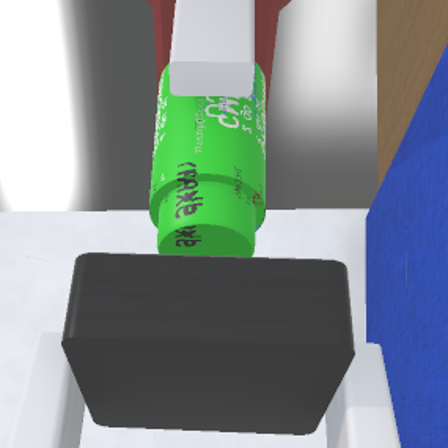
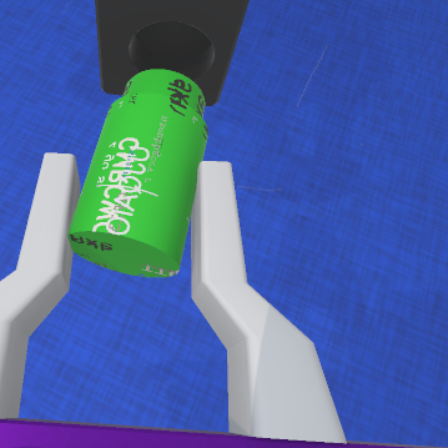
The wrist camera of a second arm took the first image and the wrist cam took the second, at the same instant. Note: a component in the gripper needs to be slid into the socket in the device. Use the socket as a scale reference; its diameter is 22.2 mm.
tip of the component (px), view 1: x=205, y=252
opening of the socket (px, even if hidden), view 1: x=218, y=320
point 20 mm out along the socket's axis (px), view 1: x=220, y=235
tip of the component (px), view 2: x=165, y=96
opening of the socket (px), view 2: x=171, y=55
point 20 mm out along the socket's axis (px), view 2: x=162, y=118
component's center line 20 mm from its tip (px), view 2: x=146, y=167
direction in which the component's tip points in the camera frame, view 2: [0.25, -0.88, 0.41]
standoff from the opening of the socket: 16 mm
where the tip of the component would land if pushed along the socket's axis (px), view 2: x=172, y=47
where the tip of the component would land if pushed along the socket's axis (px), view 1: x=202, y=319
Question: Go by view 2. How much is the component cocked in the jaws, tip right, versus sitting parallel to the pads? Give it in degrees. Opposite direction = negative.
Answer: 11
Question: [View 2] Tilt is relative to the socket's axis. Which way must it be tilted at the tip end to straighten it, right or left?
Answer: left
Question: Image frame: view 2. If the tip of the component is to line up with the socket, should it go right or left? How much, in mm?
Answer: 0 mm
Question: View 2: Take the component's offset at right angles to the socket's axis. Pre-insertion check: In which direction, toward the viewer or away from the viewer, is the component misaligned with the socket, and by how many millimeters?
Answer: Toward the viewer, 3 mm
